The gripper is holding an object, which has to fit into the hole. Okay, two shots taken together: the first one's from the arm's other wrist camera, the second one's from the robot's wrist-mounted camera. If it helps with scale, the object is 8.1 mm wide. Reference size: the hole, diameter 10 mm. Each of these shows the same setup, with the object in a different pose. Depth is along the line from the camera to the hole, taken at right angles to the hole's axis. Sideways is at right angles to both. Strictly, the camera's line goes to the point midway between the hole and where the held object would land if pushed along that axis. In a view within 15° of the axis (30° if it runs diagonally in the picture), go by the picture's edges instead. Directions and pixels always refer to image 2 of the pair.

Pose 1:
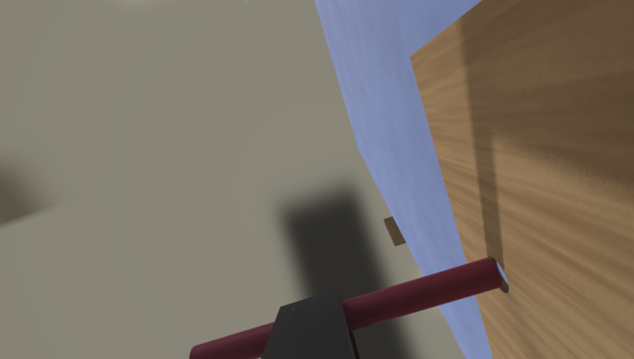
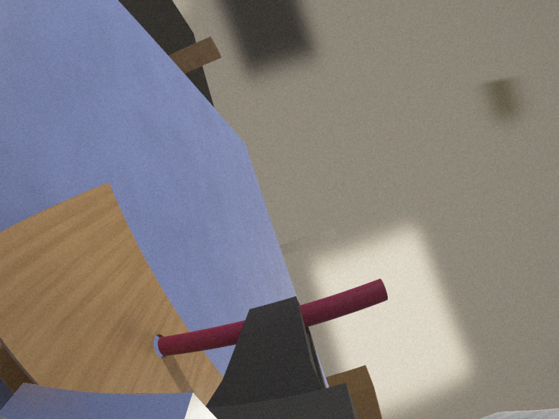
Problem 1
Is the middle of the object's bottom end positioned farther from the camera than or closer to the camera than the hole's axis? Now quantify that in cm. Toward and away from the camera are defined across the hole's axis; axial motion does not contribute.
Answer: 0.07 cm farther
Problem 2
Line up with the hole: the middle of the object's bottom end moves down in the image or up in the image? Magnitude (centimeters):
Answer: 0.03 cm up
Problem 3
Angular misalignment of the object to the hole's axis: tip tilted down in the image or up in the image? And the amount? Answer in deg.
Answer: 0 deg
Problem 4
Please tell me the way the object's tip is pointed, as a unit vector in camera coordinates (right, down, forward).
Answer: [-0.94, 0.32, 0.08]

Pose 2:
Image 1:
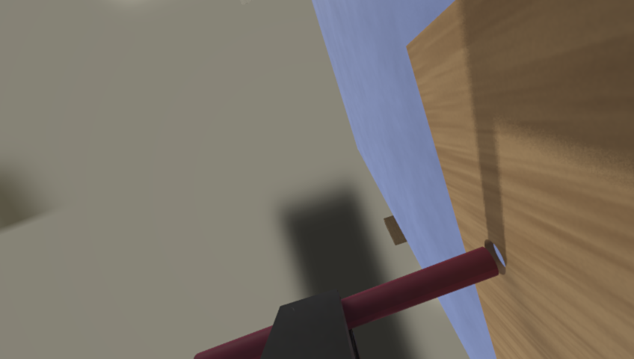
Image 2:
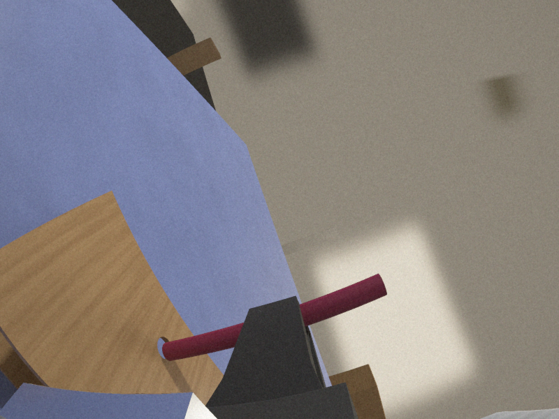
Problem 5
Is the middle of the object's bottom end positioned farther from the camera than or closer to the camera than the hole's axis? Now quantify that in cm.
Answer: 0.12 cm closer
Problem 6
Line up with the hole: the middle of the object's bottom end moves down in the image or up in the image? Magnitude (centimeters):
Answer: 0.18 cm up
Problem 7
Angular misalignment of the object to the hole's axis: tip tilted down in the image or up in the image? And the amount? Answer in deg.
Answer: 2 deg down
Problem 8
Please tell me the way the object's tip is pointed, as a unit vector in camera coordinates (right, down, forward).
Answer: [-0.92, 0.38, 0.10]

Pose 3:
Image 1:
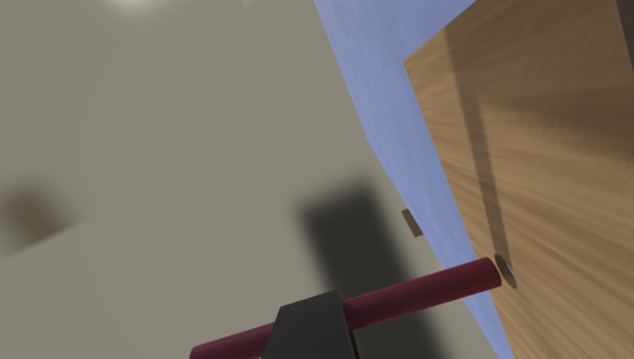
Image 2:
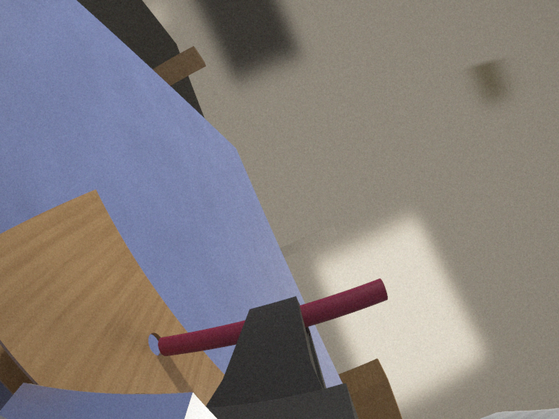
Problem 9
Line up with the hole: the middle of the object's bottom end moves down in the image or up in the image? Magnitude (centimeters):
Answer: 0.18 cm up
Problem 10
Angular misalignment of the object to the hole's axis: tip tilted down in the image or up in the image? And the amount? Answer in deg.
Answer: 5 deg up
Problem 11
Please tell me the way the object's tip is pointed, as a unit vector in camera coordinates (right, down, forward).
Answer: [-0.94, 0.32, 0.08]

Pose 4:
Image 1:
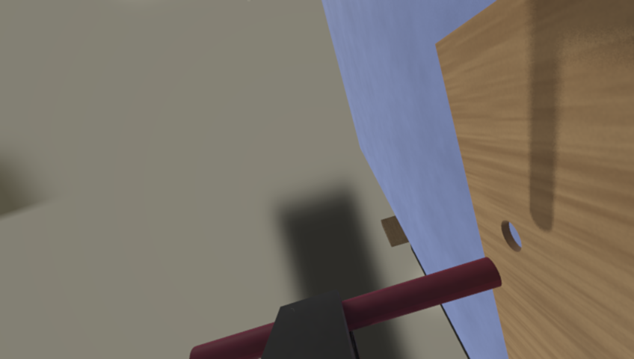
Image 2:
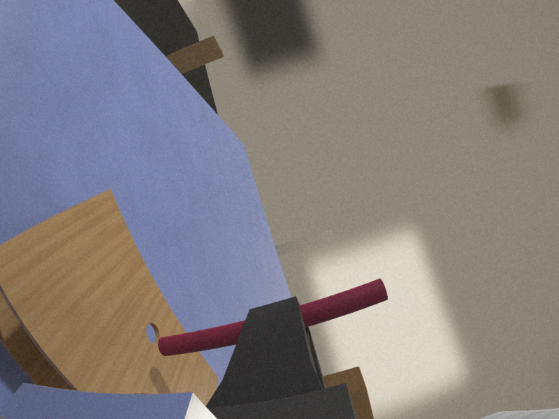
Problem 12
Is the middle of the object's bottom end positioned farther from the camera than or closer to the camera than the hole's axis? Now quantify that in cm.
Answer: 1.08 cm closer
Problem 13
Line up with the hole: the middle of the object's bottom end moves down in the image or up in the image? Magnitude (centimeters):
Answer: 0.65 cm up
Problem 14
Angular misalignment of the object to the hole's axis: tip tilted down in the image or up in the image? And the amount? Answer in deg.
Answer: 1 deg down
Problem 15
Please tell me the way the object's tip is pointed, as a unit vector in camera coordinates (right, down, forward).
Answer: [-0.94, 0.32, 0.08]
